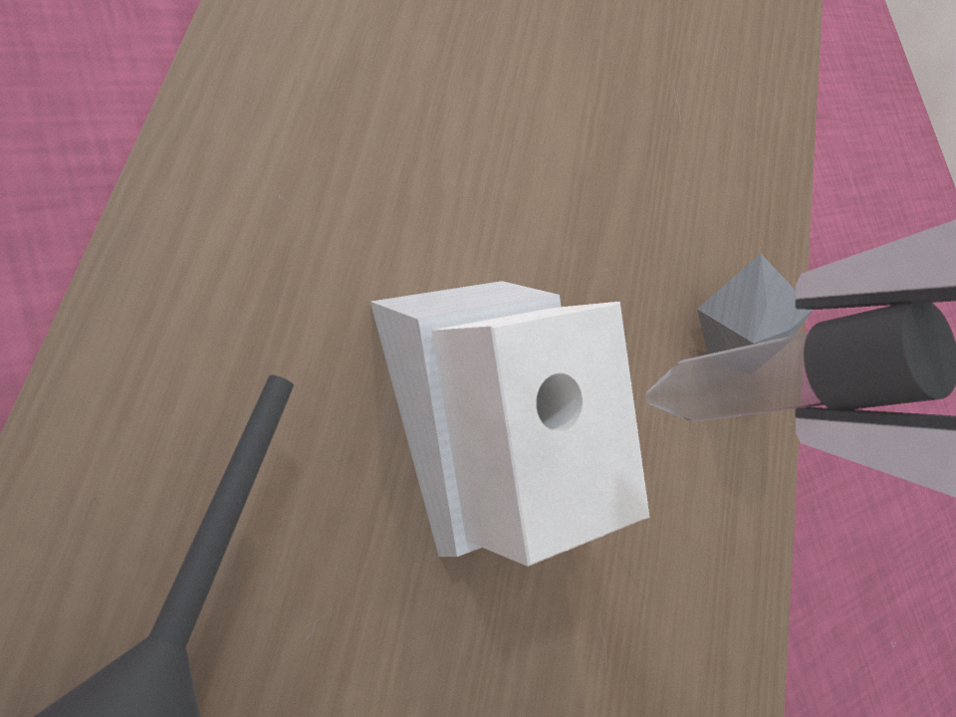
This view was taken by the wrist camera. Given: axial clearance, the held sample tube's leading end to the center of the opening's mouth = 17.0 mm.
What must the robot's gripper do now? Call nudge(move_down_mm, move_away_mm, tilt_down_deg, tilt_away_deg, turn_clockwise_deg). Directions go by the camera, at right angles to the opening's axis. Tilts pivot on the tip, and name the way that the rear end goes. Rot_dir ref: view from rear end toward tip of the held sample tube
nudge(2.2, -8.3, 10, 0, 0)

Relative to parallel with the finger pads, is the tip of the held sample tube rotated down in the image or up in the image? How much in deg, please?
10° down
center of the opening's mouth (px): (559, 402)
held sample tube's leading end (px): (650, 397)
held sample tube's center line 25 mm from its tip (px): (763, 377)
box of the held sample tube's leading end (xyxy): [645, 390, 656, 404]
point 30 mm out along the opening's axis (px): (670, 411)
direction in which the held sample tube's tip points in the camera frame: [-0.52, 0.17, 0.84]
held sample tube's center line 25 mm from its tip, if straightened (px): (764, 404)
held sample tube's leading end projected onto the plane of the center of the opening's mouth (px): (592, 393)
